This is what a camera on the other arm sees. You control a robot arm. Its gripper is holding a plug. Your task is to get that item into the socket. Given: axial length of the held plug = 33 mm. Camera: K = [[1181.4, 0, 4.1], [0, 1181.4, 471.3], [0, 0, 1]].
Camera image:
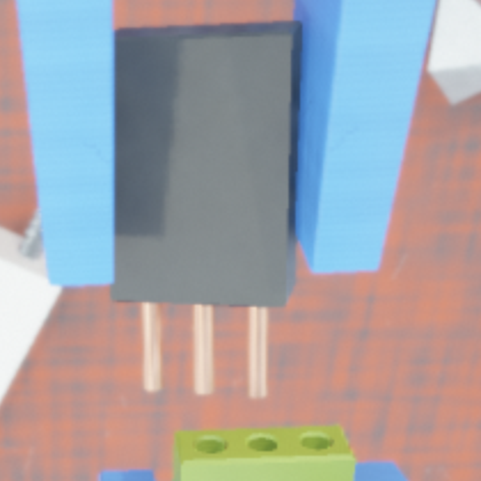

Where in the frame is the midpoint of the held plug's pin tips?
(204, 390)

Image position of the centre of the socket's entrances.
(262, 442)

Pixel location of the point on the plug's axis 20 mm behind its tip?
(201, 186)

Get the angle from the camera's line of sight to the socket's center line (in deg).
59

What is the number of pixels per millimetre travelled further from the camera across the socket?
5.3

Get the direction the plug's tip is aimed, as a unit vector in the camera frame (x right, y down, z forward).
[0.09, 0.88, 0.46]

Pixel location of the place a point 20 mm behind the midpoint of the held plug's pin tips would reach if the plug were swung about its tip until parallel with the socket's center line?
(213, 191)

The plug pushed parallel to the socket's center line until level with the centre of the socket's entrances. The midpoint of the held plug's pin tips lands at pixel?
(202, 426)

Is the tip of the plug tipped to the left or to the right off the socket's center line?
right

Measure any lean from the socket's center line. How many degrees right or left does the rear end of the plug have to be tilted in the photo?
3° right.

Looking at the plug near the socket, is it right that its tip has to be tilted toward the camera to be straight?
No

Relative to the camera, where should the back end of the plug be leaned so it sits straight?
Toward the camera

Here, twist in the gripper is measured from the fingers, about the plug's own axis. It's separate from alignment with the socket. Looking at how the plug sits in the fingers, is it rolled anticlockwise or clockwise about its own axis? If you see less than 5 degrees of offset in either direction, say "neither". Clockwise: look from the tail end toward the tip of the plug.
clockwise

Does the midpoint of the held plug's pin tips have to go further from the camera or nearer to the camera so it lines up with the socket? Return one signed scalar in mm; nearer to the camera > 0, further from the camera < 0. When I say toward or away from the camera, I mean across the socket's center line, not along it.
2.4

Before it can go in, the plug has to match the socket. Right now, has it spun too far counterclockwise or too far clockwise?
clockwise

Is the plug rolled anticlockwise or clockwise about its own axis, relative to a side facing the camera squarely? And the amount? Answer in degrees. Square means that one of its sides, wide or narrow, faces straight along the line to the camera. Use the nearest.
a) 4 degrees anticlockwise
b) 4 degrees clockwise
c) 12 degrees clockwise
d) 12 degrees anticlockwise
c
